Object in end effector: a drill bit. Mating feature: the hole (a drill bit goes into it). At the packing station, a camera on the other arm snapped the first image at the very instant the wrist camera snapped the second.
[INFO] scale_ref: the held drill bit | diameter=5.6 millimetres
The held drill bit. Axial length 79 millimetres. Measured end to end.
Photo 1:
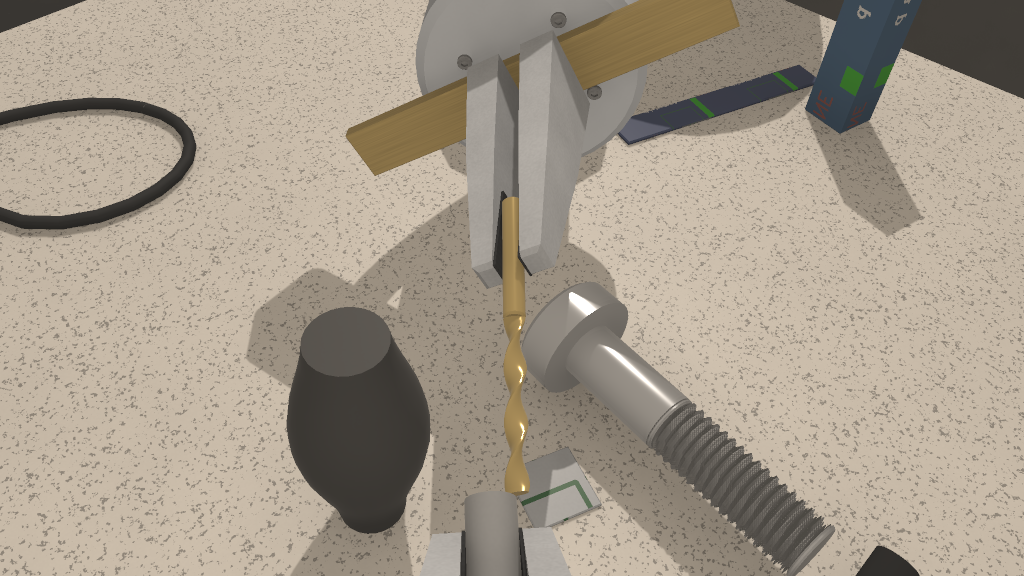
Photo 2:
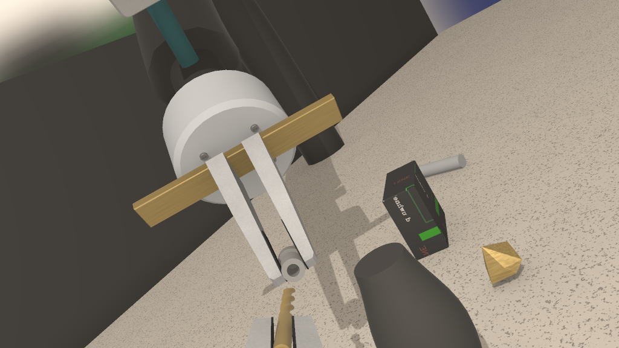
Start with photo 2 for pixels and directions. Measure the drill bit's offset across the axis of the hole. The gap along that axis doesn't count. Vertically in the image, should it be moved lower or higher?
Higher

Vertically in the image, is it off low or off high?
Low

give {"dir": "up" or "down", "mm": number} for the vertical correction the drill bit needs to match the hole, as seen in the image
{"dir": "up", "mm": 8.6}

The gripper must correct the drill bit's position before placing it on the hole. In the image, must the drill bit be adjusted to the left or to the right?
To the right

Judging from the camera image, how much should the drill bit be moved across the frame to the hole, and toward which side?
1.9 mm toward the right

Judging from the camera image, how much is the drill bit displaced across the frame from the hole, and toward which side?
1.9 mm toward the left

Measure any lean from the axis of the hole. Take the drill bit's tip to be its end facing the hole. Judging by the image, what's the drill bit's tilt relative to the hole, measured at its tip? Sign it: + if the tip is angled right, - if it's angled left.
3°
